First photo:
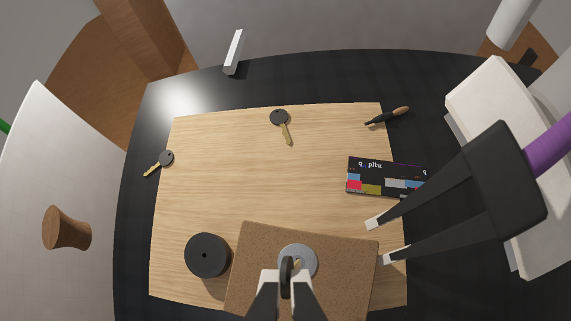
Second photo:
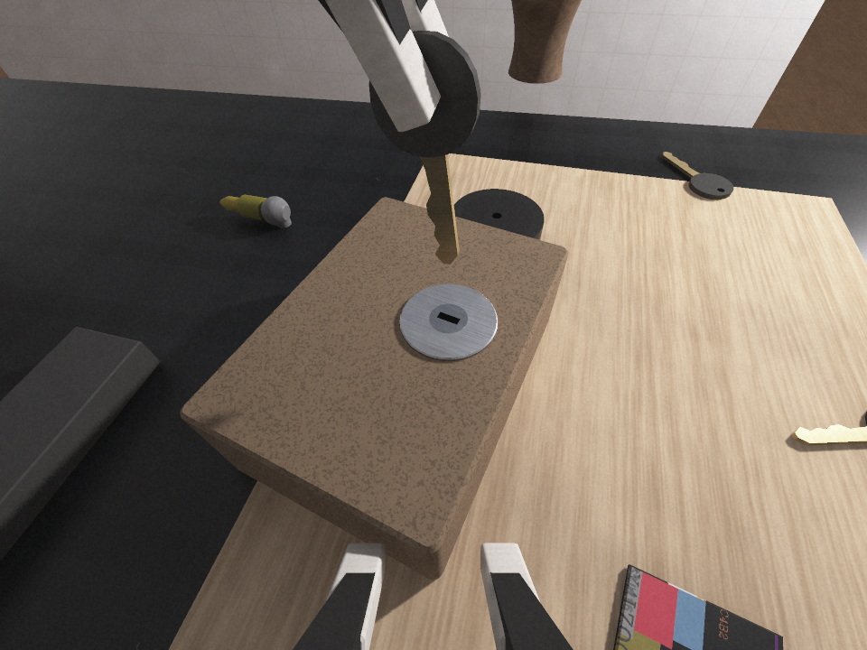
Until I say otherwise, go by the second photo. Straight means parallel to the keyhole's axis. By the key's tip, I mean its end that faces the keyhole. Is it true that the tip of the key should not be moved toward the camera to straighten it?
Yes
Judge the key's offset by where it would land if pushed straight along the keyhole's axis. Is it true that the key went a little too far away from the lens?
No
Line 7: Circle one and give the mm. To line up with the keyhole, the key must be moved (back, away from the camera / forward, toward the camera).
Back, away from the camera, 3.2 mm
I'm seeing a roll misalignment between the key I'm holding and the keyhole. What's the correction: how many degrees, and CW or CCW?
10° CW
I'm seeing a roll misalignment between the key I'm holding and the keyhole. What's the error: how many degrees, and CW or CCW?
10° CCW
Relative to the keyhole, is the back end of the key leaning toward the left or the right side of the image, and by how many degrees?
Toward the left side, 7 degrees
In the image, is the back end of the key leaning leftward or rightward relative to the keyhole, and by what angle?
Leftward, 7°
